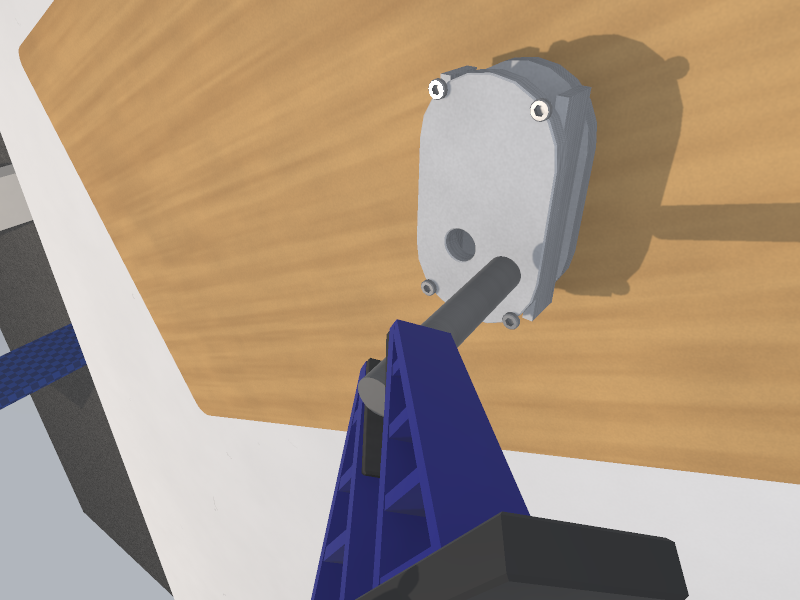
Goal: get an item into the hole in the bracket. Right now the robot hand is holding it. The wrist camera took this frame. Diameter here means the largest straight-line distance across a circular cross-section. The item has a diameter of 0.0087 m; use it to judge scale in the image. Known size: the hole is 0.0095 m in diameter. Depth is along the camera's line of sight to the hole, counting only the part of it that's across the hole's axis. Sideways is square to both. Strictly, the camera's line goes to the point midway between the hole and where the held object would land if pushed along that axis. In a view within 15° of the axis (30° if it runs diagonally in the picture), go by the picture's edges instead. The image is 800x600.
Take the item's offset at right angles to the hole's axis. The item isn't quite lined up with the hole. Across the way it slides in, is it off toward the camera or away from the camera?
toward
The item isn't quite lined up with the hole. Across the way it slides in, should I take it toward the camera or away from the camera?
away
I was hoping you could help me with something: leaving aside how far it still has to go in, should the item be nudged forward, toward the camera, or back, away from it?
back
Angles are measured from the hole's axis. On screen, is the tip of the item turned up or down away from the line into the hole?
up
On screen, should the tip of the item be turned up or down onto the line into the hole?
down
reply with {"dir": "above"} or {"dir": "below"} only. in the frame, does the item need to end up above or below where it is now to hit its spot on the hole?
{"dir": "above"}
